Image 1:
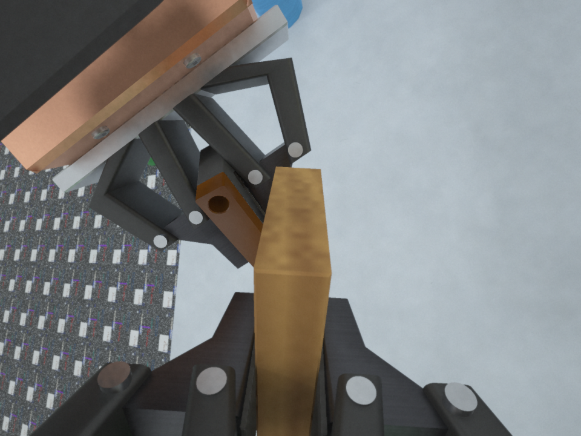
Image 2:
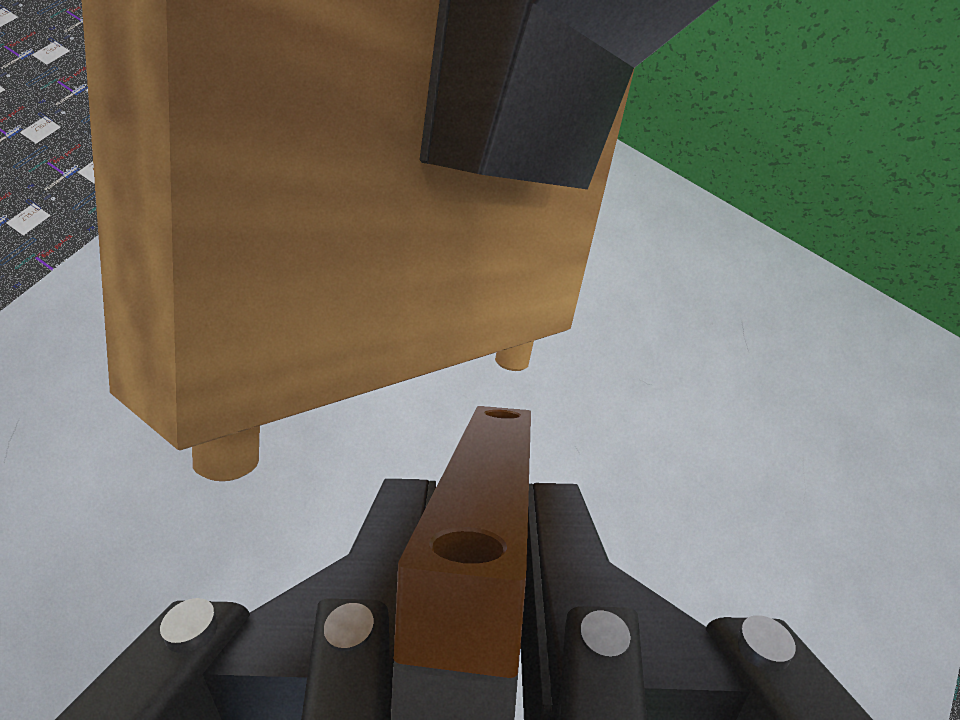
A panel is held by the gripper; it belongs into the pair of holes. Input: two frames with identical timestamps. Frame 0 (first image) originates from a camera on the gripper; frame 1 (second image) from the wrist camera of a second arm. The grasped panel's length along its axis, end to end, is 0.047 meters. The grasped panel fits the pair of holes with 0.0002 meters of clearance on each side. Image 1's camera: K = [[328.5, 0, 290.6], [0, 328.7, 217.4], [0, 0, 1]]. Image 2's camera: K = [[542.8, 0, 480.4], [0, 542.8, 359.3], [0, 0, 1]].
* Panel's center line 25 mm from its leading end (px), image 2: (436, 198)
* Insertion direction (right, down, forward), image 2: [-0.06, 0.99, 0.13]

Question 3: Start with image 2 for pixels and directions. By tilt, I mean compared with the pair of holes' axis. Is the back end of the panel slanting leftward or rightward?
It slants rightward.

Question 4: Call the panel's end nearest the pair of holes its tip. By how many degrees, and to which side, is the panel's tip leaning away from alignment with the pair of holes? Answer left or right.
6 degrees, left
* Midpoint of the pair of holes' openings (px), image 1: (260, 255)
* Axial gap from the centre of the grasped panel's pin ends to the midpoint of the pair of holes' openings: 5.8 mm

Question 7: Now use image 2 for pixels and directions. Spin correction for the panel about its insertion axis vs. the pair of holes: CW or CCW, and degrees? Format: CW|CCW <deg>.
CCW 29

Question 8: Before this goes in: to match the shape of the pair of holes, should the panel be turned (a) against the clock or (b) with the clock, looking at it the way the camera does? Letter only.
a
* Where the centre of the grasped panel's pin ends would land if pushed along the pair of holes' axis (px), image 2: (405, 447)
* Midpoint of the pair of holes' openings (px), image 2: (491, 456)

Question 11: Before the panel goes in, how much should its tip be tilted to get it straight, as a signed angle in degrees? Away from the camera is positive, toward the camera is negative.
-13°

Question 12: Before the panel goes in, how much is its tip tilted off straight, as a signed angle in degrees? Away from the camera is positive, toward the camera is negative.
+13°
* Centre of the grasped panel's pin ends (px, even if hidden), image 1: (293, 253)
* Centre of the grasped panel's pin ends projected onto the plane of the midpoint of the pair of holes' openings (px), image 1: (290, 240)
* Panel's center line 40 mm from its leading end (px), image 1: (287, 368)
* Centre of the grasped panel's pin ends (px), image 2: (407, 402)

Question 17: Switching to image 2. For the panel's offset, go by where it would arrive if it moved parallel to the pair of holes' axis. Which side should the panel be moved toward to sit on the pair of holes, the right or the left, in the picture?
right

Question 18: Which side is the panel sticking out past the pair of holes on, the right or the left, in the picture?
left
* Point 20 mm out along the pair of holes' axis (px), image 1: (267, 304)

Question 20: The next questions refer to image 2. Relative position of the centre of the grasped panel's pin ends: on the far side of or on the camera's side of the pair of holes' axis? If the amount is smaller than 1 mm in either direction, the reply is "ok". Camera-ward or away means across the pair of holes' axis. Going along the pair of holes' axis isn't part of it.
Far side
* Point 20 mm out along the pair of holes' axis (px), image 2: (502, 295)

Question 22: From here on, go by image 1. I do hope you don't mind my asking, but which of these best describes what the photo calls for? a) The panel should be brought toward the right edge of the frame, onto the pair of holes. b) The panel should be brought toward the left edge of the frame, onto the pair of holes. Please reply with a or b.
b

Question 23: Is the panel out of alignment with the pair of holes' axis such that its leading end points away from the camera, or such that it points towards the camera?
Away

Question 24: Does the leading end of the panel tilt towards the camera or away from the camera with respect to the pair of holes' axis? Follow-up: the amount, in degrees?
Away, 9 degrees
